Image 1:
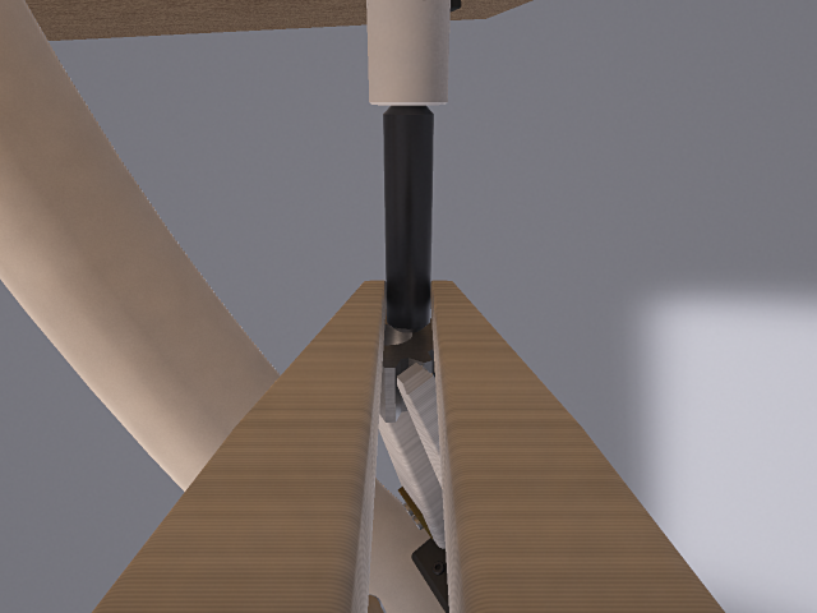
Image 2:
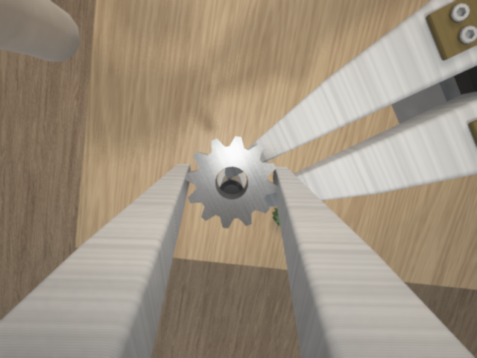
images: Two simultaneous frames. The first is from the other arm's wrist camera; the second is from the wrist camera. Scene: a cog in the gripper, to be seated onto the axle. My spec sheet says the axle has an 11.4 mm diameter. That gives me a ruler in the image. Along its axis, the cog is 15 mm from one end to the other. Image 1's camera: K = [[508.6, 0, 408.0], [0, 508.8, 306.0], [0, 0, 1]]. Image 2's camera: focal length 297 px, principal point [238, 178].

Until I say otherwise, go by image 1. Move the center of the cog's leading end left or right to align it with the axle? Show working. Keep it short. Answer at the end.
Leading end at [387, 334], axle at [408, 326]
Gap along the axis ≈ 0.8 mm
Pushed straight on, it lands at [387, 331]
Its miss has a component of 21.0 px left
Scale that way ≈ 3.88 px/mm
Offset = 21.0 / 3.88 = 5.4 mm
Answer: right
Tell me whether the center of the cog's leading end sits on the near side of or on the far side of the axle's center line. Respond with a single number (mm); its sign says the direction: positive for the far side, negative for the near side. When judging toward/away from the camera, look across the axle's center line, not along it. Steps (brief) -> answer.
Leading end at [387, 334], axle at [408, 326]
Gap along the axis ≈ 0.8 mm
Pushed straight on, it lands at [387, 331]
Its miss has a component of 4.4 px to the near side
Scale that way ≈ 1.61 px/mm
Offset = 4.4 / 1.61 = 2.7 mm
Answer: -2.7
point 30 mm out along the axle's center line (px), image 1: [408, 423]
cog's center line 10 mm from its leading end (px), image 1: [388, 368]
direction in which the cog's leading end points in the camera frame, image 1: [0.00, -0.93, -0.37]
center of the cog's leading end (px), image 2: [231, 179]
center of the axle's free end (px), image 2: [231, 193]
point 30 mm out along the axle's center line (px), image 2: [230, 205]
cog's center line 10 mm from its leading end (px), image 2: [231, 181]
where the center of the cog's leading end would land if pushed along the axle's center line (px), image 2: [231, 179]
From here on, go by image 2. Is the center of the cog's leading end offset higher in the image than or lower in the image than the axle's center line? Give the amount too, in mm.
higher, 6.0 mm
